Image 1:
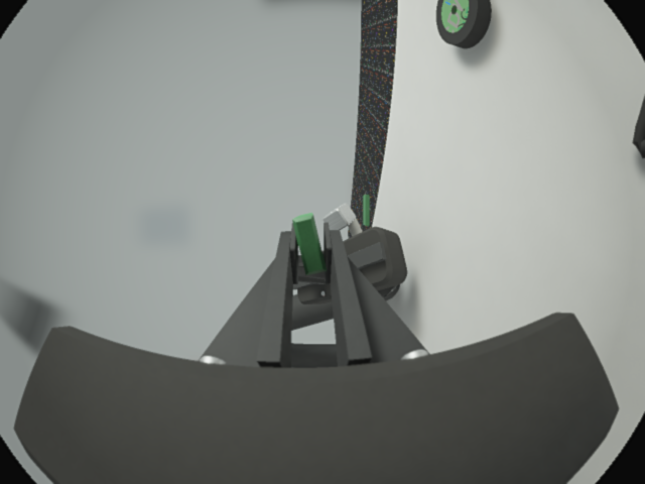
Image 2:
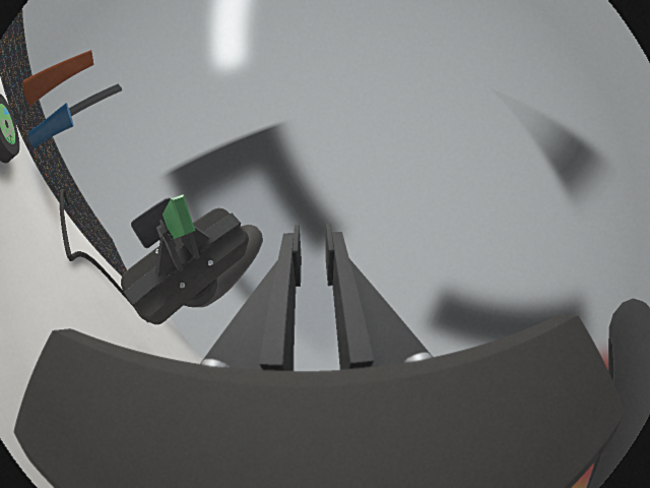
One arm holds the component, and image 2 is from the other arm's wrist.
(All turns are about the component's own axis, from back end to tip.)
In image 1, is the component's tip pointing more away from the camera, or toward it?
away

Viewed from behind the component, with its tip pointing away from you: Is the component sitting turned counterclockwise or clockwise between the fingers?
counterclockwise
